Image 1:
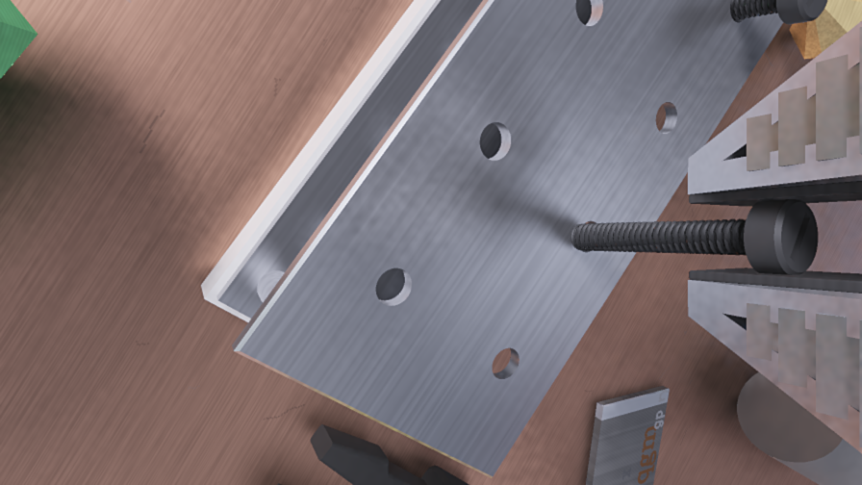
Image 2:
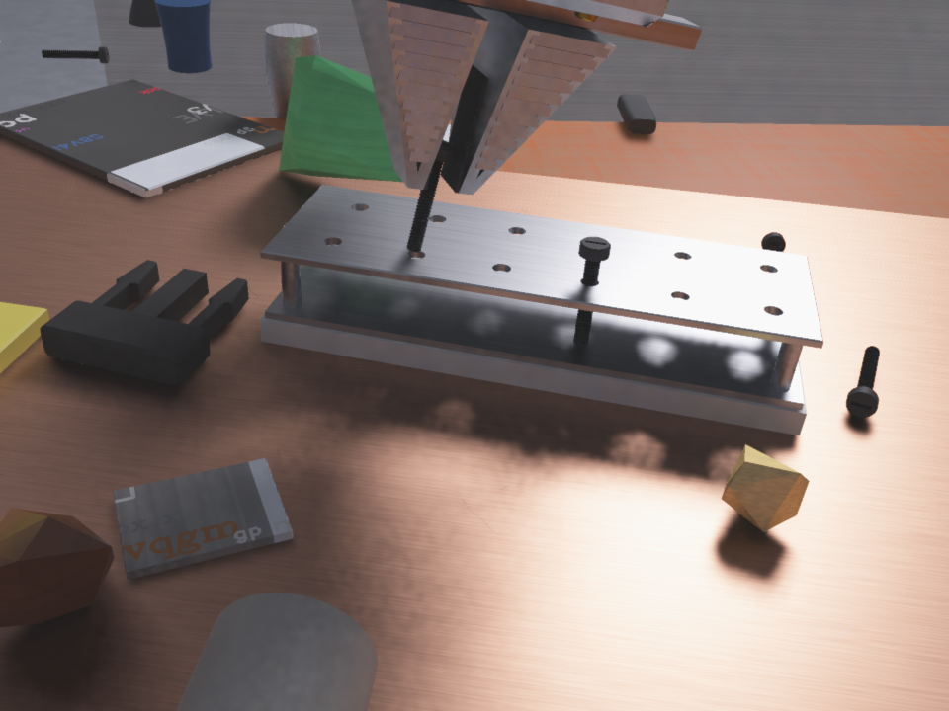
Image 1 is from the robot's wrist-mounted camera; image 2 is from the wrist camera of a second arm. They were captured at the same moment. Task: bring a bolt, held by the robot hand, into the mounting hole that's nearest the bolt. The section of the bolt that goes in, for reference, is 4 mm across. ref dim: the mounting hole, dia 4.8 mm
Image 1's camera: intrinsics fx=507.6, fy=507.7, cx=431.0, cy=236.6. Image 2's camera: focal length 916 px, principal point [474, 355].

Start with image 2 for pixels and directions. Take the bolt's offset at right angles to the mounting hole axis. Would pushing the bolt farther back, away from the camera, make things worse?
Yes
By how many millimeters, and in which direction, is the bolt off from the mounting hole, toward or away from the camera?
2.1 mm away from the camera
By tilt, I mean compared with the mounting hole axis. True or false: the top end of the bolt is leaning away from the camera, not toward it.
True
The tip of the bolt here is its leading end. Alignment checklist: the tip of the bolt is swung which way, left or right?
left
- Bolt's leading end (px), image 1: [579, 237]
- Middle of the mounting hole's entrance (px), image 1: [588, 236]
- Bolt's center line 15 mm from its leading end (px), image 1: [672, 237]
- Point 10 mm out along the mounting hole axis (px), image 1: [644, 252]
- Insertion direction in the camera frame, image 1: [-0.46, -0.20, 0.86]
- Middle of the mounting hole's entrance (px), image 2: [416, 254]
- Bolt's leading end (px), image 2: [413, 249]
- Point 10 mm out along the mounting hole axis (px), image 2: [417, 219]
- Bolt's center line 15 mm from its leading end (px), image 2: [427, 195]
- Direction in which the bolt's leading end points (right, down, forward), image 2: [-0.25, 0.84, 0.48]
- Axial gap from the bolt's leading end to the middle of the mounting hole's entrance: 0.5 mm
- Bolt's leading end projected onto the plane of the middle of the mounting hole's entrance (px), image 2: [413, 250]
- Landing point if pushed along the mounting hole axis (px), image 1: [577, 236]
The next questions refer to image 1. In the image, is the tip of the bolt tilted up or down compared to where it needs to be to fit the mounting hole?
down
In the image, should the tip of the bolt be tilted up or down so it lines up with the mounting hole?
up
